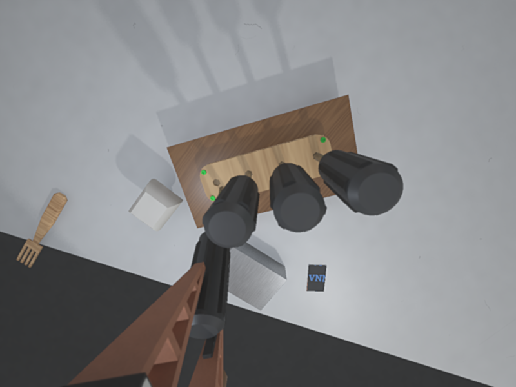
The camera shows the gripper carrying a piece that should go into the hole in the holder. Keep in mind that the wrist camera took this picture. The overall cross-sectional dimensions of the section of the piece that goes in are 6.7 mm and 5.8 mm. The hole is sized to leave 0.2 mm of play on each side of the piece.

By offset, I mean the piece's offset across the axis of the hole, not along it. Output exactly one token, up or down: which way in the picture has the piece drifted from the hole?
down

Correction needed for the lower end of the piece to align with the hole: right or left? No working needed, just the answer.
left

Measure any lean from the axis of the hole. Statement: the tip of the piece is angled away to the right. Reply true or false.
false

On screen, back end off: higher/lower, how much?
Lower, 19°
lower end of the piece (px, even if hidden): (222, 188)
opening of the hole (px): (216, 182)
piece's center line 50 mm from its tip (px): (216, 226)
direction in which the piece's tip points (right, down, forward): [-0.04, -0.58, 0.81]
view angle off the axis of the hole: 19 degrees
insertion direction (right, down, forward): [0.04, -0.28, 0.96]
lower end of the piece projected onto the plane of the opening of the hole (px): (222, 188)
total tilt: 20 degrees
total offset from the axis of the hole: 8 mm
